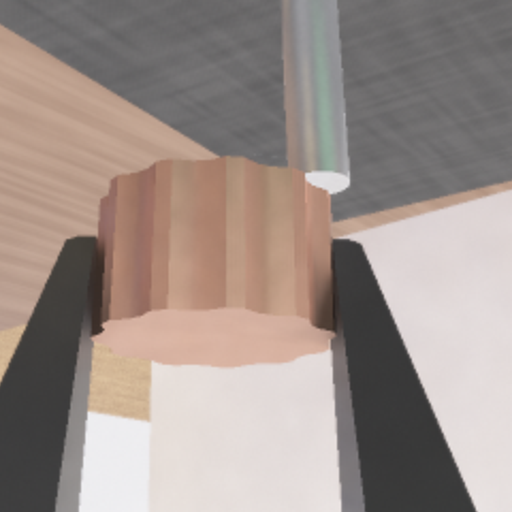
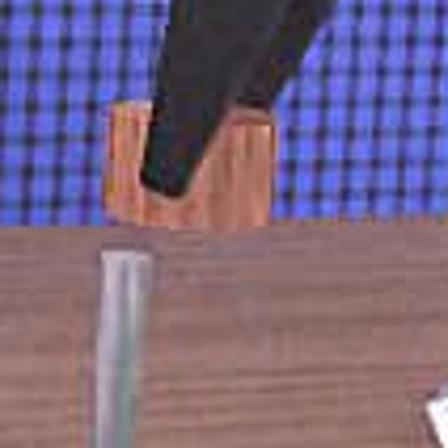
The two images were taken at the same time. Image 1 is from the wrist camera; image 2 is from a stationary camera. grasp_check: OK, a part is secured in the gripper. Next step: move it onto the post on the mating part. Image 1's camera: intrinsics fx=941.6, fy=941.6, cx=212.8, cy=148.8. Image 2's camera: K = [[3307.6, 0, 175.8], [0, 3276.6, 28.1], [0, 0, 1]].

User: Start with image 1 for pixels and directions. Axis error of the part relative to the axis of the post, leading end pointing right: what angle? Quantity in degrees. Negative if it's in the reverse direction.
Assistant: 1
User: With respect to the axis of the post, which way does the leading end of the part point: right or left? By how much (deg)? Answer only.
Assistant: Right, 1°
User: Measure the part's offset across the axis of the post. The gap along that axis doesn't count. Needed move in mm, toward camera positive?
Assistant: -6 mm
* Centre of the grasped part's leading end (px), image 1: [215, 203]
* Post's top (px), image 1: [319, 183]
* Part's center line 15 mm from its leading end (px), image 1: [214, 328]
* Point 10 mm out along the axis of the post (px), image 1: [323, 259]
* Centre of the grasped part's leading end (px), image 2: [186, 215]
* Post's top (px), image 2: [126, 256]
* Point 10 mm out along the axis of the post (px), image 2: [130, 193]
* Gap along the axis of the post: 5 mm
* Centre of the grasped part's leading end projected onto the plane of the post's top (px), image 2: [184, 245]
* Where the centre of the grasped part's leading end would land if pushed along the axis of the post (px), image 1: [215, 166]
